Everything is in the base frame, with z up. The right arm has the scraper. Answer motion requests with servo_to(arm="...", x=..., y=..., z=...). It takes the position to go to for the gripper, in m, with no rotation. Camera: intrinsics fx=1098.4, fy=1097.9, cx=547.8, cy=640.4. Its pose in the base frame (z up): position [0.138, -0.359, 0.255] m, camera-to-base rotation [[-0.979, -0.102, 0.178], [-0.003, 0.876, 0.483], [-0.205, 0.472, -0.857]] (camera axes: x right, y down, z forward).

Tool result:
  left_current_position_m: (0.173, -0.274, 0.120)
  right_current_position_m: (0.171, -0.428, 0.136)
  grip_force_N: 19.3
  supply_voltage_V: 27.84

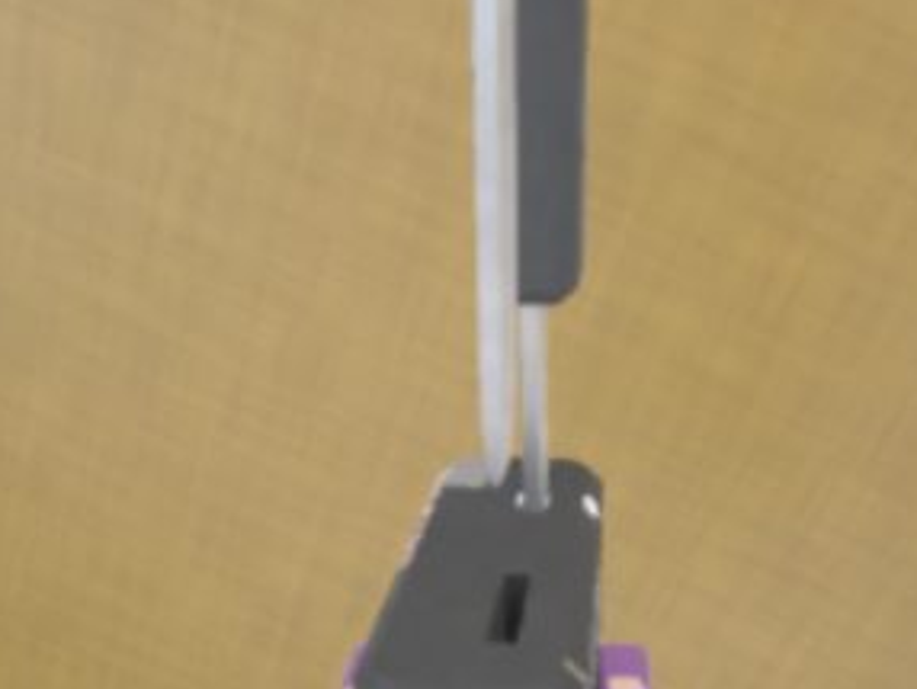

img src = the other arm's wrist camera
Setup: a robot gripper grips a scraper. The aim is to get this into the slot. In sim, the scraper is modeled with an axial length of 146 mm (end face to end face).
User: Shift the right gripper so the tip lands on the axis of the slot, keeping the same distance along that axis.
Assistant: servo_to(arm="right", x=0.170, y=-0.428, z=0.139)
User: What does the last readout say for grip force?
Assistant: 19.3 N
